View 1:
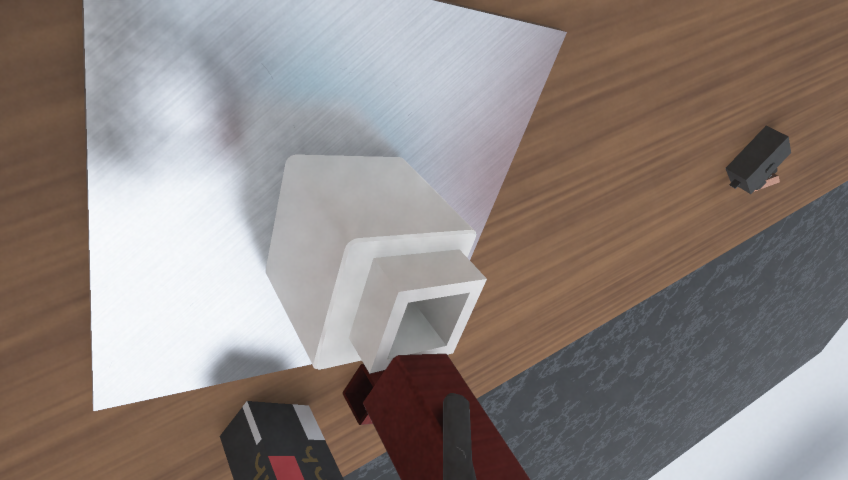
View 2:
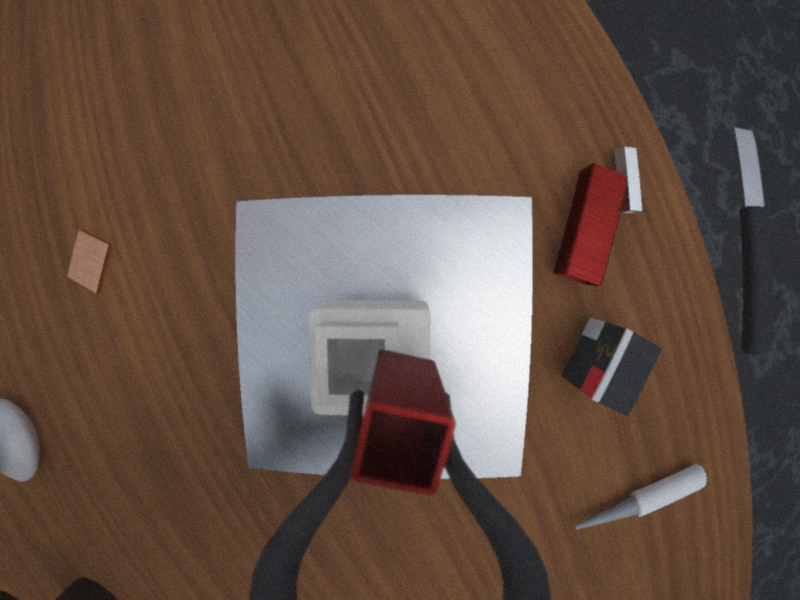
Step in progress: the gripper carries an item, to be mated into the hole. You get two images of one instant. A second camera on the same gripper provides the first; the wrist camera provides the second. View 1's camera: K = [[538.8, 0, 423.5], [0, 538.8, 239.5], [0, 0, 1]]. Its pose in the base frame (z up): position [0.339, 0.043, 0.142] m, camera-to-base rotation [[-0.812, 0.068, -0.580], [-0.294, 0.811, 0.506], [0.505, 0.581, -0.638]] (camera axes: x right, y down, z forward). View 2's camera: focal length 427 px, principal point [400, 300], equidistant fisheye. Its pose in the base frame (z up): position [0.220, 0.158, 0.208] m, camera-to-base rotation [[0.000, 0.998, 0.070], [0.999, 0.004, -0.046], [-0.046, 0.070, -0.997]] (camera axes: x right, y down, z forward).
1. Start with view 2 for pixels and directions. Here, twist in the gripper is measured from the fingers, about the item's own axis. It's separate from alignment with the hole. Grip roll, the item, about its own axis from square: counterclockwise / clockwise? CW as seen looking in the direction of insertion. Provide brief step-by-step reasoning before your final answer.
Across its leading end, its midline runs from [373, 376] to [429, 388]
Square in the fingers, that would run from [372, 382] to [430, 382]
So it's rolled about 13° clockwise
Final answer: Clockwise
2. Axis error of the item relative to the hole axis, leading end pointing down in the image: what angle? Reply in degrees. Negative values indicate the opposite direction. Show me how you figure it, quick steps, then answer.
Leading end at [401, 382]
50 mm back along its center line: [402, 441]
If it were straight, that would be at [392, 437]
The difference has a component of 4.2 px down in the image
At about 3.92 px/mm, that's 4.2 / 3.92 = 1.1 mm
Its tail end leans asin(1.1 / 50) = 1° that way, so its leading end points up in the image
Final answer: -1
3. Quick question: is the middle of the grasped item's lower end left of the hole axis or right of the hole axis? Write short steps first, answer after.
Leading end at [401, 382], hole at [356, 367]
Gap along the axis ≈ 3.5 mm
Pushed straight in, it lands at [402, 379]
Its miss has a component of 45.8 px right
Scale that way ≈ 2.83 px/mm
Offset = 45.8 / 2.83 = 16.2 mm
Final answer: Right
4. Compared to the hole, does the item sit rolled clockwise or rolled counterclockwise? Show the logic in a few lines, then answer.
Across its leading end, its midline runs from [373, 376] to [429, 388]
Matched to the hole, that would run from [372, 382] to [430, 382]
So it's rolled about 13° clockwise
Final answer: Clockwise
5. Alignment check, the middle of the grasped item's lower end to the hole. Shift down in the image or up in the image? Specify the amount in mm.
4.1 mm up
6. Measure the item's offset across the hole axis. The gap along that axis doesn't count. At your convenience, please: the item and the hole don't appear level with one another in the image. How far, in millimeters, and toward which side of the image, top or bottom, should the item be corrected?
Toward the top, 4.1 mm
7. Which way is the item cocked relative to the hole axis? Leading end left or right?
Left
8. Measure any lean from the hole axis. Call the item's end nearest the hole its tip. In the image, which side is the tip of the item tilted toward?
Left
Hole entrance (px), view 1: [428, 325]
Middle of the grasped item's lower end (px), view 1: [405, 378]
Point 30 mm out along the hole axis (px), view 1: [493, 411]
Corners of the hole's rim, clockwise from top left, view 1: [408, 302], [470, 292], [446, 345], [386, 359]
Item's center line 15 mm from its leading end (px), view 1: [431, 423]
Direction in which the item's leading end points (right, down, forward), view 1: [-0.47, -0.62, 0.63]
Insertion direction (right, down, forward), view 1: [-0.50, -0.58, 0.64]
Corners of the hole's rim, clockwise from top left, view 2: [326, 338], [385, 339], [385, 396], [328, 394]
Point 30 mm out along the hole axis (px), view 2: [340, 391]
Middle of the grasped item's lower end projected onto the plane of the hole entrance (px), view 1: [400, 369]
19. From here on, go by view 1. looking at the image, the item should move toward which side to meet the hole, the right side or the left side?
the right side
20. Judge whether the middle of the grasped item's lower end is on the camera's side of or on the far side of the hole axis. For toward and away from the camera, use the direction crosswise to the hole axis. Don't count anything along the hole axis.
Far side
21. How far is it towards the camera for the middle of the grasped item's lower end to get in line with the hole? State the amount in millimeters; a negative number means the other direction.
+9.9
